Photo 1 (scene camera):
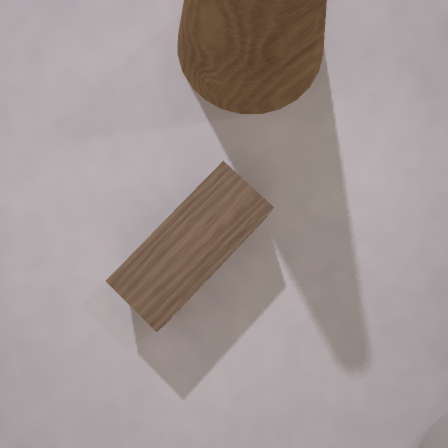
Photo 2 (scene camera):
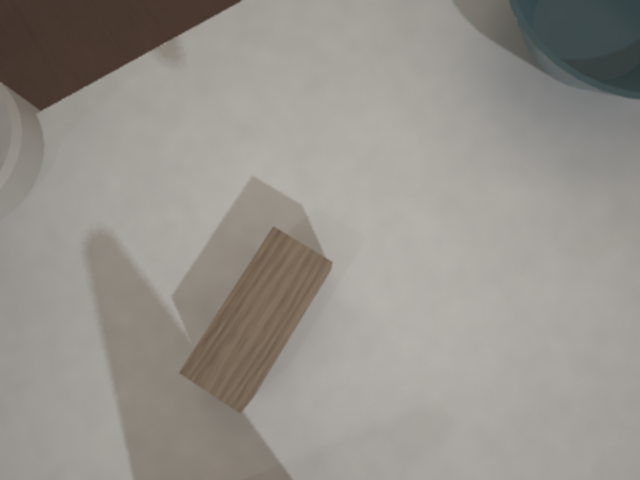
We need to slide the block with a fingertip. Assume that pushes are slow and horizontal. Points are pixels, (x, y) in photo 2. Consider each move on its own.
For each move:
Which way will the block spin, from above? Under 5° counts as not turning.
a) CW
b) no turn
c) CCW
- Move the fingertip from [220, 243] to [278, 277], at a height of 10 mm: a
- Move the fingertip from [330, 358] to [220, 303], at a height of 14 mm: a
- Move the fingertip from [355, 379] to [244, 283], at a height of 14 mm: c
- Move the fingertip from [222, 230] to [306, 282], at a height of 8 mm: a
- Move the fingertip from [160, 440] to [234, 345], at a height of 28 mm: b
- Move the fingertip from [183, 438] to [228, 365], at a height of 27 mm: b
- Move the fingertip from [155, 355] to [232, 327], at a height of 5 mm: c
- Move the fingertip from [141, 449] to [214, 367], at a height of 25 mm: b
